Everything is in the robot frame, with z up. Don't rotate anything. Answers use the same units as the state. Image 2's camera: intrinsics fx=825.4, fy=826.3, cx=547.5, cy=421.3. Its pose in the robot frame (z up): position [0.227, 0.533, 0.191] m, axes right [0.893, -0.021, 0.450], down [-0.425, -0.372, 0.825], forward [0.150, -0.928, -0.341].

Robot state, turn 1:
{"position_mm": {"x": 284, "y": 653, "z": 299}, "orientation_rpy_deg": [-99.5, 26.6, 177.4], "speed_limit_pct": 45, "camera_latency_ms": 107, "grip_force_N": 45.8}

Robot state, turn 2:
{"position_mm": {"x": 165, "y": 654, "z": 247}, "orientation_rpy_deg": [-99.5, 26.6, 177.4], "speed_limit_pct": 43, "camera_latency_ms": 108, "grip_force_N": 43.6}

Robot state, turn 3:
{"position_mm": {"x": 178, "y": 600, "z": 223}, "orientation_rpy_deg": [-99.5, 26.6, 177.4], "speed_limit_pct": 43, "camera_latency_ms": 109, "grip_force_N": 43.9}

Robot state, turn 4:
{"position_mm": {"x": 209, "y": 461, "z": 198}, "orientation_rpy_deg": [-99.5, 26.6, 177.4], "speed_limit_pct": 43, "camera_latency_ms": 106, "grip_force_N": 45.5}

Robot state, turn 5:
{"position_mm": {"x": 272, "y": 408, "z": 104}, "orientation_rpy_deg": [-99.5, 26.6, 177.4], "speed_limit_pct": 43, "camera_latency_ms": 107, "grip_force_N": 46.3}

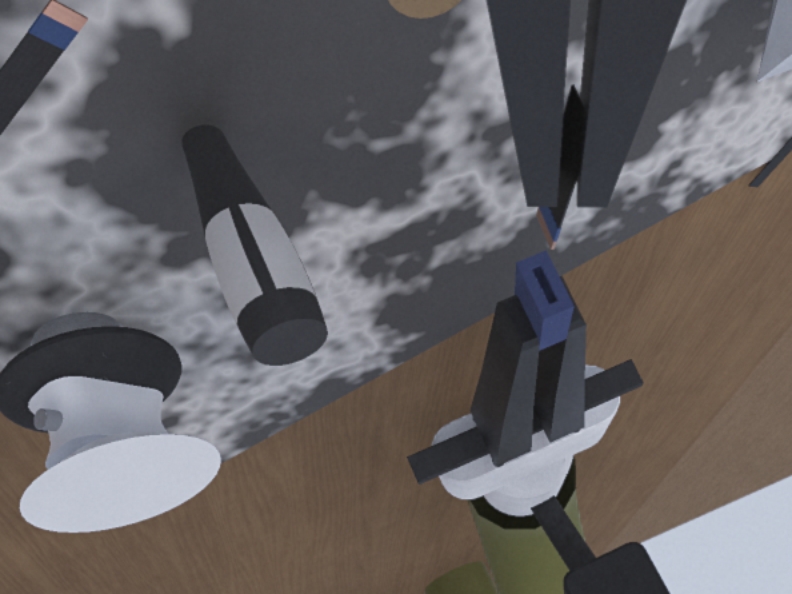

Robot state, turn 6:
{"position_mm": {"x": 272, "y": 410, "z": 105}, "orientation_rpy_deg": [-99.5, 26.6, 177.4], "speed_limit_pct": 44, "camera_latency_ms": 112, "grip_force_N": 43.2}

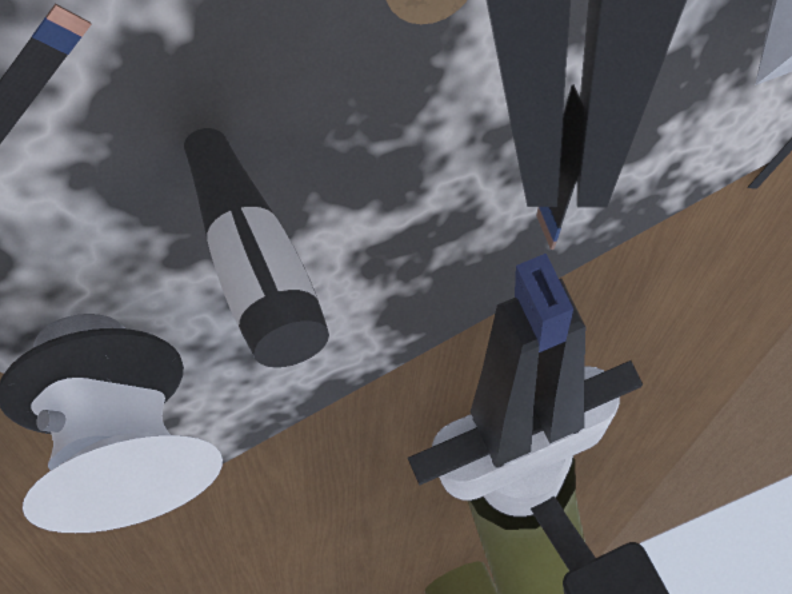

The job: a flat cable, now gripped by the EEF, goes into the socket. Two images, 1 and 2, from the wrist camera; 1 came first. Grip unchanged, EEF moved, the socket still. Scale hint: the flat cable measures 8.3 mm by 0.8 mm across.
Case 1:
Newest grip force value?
43.2 N

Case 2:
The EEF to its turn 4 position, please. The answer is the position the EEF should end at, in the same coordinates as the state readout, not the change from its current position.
{"x": 209, "y": 461, "z": 198}
